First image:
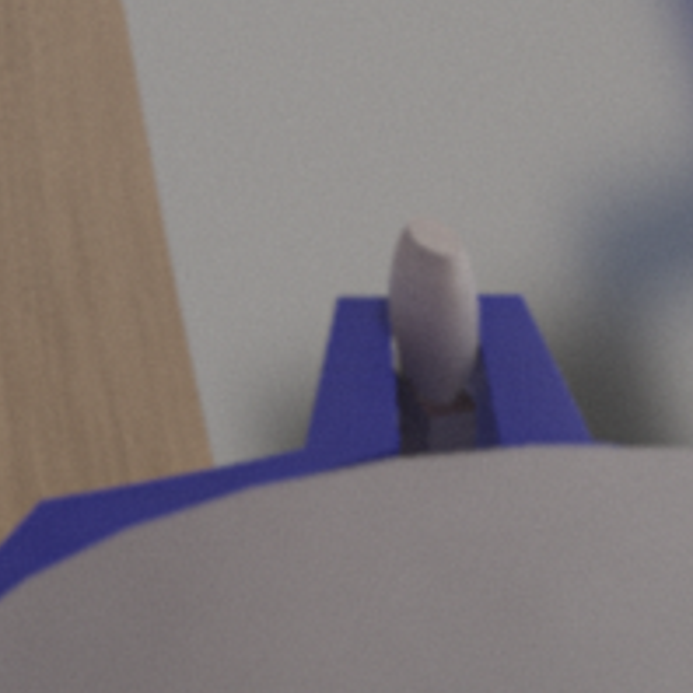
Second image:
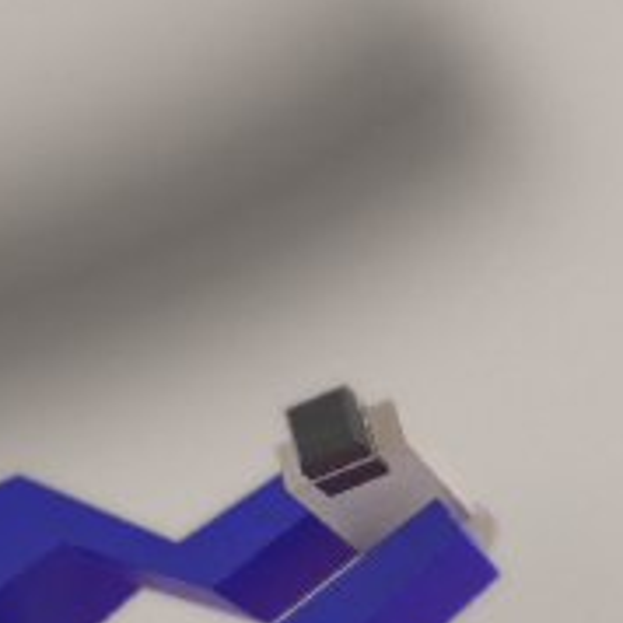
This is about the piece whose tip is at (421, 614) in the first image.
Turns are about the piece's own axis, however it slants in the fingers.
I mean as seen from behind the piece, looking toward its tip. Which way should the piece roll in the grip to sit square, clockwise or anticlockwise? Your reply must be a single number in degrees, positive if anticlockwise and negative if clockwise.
-17.5
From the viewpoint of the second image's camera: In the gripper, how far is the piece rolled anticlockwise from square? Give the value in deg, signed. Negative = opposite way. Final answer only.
-17.5
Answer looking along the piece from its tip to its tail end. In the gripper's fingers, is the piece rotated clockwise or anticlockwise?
clockwise
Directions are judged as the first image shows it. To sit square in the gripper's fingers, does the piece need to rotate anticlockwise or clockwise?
clockwise
